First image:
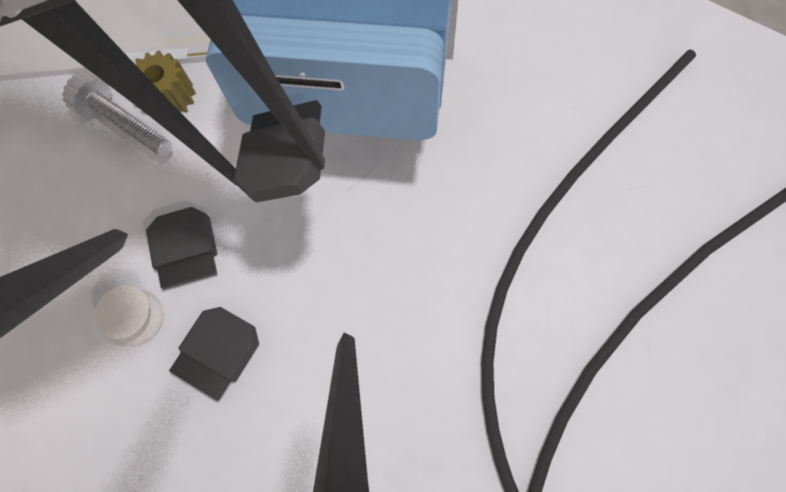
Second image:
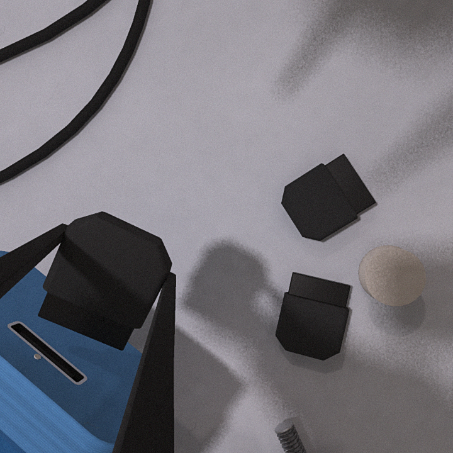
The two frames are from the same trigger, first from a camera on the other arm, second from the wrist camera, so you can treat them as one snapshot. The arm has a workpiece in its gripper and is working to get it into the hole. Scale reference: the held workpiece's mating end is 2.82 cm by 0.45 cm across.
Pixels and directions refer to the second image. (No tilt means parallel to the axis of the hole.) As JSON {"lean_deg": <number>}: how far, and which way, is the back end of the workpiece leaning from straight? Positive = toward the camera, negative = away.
{"lean_deg": 8}
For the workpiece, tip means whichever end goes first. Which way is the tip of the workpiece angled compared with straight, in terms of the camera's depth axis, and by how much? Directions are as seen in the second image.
Away from the camera, 8°
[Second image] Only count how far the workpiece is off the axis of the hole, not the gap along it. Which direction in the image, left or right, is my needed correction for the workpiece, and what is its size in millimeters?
Left, 5.4 mm
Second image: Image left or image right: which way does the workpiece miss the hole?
Image right
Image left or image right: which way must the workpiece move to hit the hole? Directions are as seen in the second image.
Image left
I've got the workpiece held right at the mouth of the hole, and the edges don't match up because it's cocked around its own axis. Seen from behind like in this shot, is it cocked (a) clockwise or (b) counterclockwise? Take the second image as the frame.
b
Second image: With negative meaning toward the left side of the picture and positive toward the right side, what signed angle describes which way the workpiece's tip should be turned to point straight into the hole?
-8°
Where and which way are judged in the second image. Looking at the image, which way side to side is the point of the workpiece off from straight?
Right
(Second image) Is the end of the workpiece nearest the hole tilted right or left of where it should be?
right
